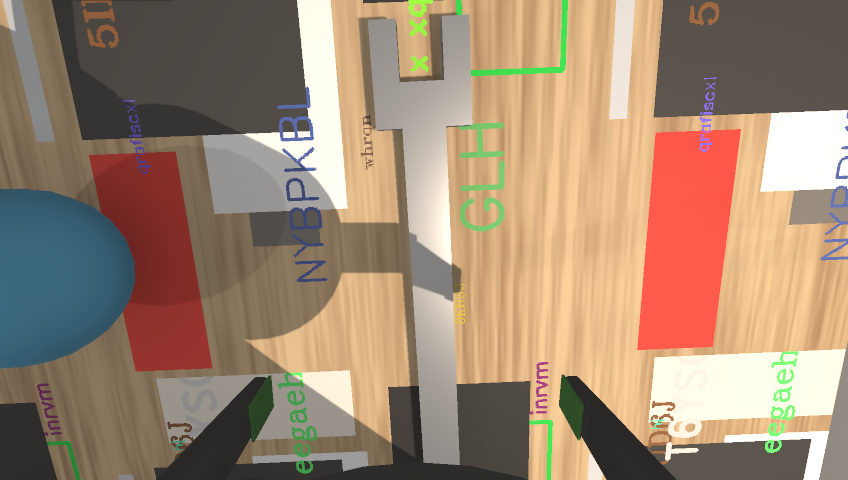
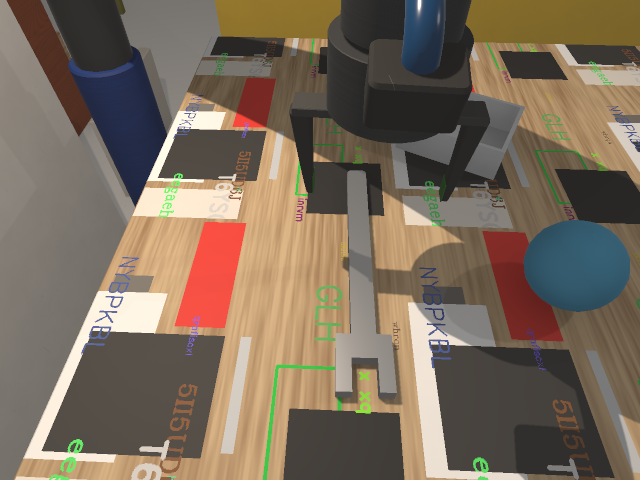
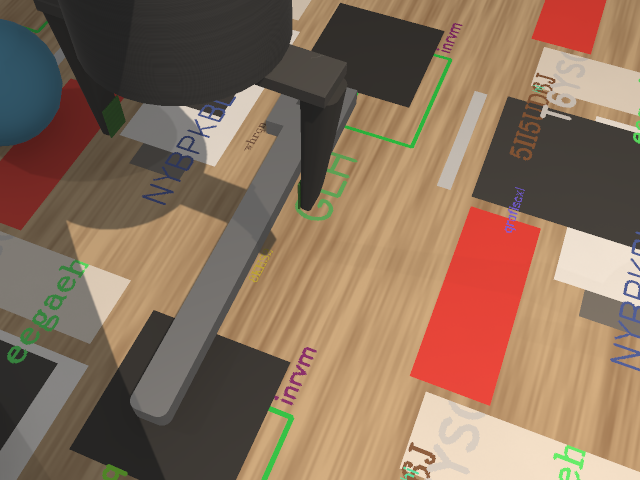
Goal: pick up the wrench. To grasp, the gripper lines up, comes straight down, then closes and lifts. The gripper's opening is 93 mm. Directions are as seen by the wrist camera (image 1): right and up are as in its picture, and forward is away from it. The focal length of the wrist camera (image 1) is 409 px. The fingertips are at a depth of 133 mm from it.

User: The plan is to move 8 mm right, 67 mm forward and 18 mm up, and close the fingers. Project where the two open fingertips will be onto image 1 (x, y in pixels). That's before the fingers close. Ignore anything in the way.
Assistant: (339, 302) and (529, 302)

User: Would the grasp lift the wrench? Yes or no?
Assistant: Yes
